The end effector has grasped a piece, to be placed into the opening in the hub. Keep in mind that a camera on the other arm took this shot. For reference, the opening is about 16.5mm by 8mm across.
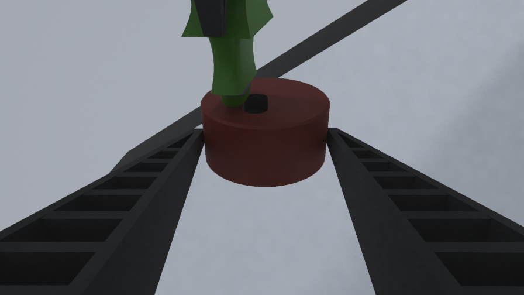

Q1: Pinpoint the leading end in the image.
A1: (236, 98)
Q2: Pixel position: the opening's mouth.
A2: (255, 103)
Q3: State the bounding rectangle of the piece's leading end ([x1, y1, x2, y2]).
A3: [223, 91, 248, 106]
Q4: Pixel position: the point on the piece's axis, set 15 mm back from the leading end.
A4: (234, 53)
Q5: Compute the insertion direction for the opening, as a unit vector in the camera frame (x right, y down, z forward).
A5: [0.01, 0.87, 0.50]
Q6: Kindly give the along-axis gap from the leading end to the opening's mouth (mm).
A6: 2
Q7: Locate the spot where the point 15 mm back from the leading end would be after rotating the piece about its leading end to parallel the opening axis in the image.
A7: (234, 53)
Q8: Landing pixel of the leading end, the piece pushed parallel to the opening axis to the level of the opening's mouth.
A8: (236, 103)
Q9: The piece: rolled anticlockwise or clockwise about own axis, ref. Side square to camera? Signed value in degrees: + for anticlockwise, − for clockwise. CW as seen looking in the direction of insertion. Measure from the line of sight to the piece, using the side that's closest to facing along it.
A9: -15
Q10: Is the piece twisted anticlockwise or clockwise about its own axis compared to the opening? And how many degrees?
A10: 10° clockwise
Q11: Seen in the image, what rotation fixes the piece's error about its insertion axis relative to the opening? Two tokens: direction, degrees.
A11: anticlockwise 10
